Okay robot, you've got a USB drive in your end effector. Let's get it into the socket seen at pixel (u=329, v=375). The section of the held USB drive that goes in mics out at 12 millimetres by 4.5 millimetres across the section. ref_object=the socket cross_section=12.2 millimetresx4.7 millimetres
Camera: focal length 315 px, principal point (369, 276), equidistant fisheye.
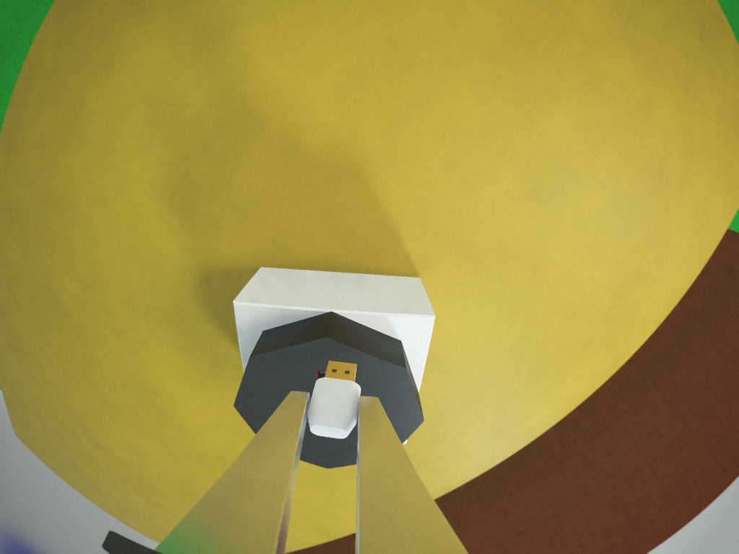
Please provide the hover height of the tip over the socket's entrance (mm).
7.5
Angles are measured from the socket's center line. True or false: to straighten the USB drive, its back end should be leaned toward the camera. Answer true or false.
true
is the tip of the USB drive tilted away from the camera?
no
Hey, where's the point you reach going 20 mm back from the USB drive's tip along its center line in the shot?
(335, 401)
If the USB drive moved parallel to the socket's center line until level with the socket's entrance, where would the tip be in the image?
(343, 355)
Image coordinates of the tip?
(342, 365)
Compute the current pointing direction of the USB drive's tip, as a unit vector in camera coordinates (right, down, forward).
[0.08, -0.48, 0.87]
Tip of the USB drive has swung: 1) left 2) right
2
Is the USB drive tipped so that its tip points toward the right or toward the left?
Its tip points toward the right.
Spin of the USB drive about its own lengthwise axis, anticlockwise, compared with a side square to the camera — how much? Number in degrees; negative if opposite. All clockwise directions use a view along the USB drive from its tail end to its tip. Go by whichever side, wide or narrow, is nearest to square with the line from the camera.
7.1
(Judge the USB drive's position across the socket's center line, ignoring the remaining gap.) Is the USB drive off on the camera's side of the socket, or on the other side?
the camera's side
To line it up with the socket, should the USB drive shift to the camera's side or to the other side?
the other side
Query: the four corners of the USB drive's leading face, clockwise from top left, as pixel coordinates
(328, 360), (356, 363), (356, 370), (328, 367)
